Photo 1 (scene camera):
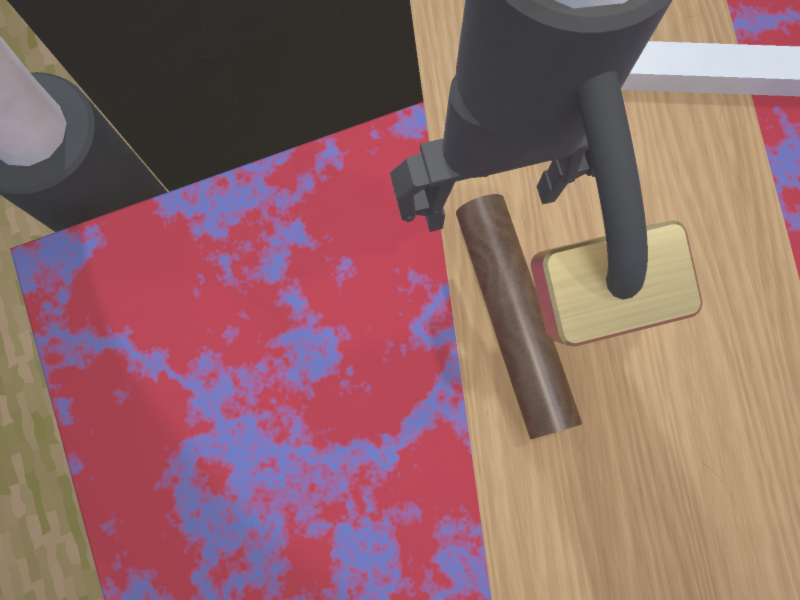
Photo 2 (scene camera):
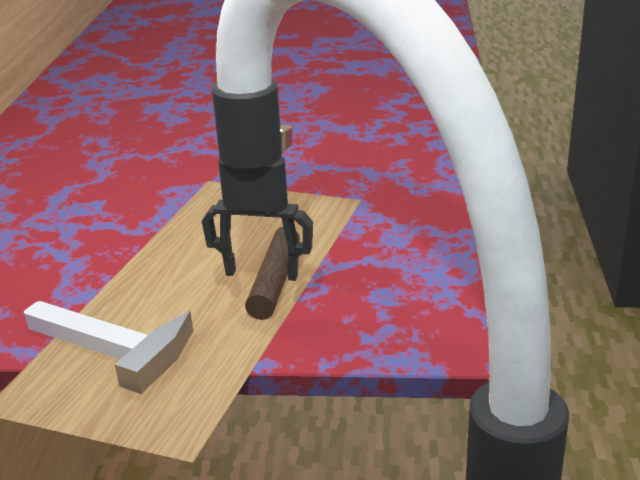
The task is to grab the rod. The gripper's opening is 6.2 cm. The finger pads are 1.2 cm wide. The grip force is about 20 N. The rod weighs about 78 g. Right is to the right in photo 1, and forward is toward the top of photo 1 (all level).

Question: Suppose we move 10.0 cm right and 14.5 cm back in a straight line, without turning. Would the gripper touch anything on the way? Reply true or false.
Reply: false
